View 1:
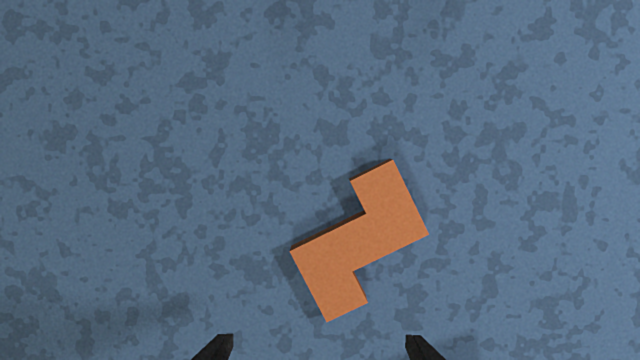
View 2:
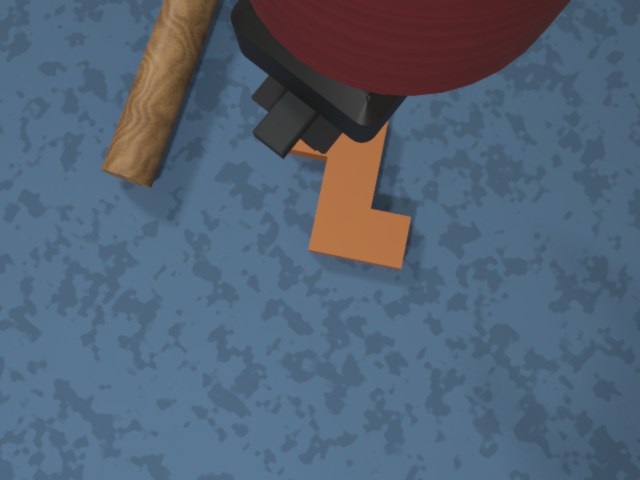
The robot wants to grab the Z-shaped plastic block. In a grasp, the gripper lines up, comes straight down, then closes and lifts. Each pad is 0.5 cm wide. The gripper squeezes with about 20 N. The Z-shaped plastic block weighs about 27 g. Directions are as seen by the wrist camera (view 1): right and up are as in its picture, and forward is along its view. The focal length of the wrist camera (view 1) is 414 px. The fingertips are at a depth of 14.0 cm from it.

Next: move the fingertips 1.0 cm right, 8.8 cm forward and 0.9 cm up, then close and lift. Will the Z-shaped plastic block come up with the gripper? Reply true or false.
true

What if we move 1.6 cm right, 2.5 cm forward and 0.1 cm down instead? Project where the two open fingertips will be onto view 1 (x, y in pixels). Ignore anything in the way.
(287, 316) and (432, 317)

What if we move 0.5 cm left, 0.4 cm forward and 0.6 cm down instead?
(222, 350) and (388, 352)
